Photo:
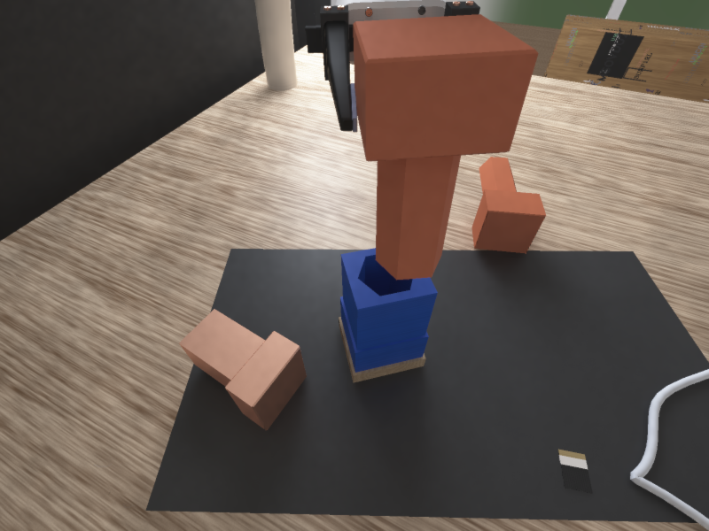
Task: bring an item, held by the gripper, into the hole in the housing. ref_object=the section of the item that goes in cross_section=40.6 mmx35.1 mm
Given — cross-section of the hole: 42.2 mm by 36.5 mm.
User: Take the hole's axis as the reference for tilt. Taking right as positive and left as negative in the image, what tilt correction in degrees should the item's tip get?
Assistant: -2°
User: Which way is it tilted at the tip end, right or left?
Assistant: right
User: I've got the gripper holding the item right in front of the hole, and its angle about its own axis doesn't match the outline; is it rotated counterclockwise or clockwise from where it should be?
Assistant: It's rotated 10° clockwise from where it should be.
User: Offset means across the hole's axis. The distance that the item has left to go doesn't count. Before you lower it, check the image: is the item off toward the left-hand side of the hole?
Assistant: No
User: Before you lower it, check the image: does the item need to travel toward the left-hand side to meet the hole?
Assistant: Yes
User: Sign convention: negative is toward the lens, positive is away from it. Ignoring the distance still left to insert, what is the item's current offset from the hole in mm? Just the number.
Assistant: -11.7
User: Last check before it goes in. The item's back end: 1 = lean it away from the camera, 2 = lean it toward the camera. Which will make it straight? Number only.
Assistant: 2
